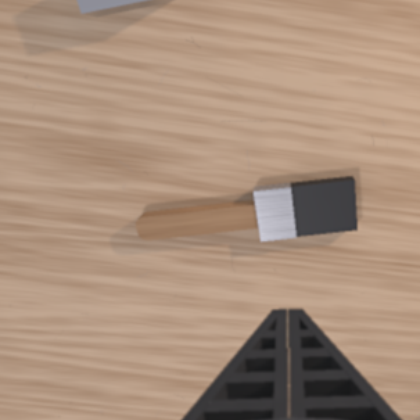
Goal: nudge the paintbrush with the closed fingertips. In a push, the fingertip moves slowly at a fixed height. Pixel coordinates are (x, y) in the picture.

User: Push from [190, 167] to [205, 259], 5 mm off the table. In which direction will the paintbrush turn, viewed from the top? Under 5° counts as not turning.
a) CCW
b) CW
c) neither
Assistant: a
